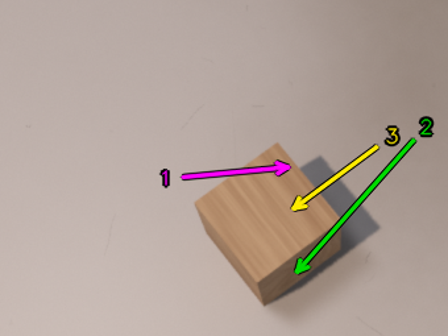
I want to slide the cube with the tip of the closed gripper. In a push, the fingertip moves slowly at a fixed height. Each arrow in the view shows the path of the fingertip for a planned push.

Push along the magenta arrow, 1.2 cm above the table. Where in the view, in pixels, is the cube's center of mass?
(270, 227)

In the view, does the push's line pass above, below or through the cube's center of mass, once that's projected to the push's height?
Above it

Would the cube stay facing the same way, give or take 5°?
No.
